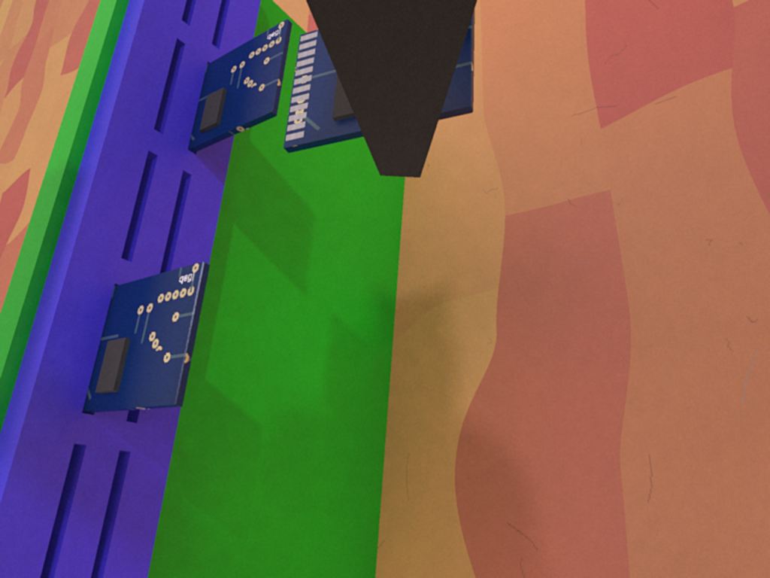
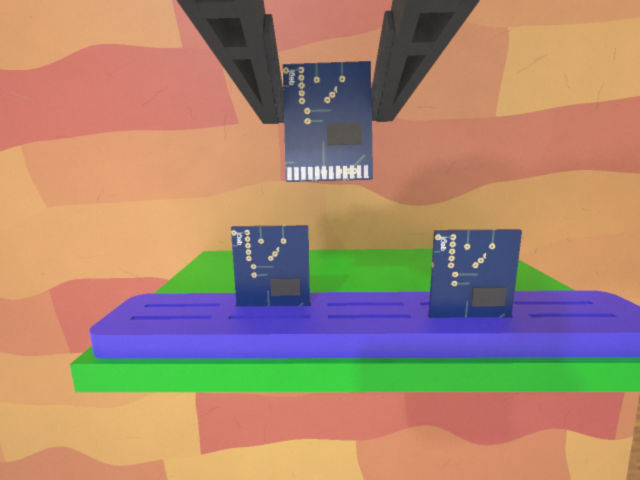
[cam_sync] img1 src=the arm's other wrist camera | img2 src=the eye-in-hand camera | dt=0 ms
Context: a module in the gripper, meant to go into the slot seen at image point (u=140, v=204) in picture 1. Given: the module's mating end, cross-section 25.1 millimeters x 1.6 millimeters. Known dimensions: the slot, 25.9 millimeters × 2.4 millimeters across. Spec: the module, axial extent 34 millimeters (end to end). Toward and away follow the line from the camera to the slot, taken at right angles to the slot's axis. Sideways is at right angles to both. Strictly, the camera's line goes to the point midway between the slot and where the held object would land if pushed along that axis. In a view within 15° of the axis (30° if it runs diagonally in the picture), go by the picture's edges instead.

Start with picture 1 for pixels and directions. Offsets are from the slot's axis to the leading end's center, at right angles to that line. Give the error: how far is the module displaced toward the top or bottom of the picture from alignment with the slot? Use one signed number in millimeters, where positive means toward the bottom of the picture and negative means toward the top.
-7.8 mm
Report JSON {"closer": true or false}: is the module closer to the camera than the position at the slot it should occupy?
{"closer": false}
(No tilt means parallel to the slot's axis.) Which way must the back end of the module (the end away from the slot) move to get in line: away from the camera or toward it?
Toward it
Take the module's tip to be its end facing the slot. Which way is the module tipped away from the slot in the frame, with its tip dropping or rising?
rising
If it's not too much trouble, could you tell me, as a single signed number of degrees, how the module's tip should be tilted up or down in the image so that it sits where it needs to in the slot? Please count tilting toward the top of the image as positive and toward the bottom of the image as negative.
-8°
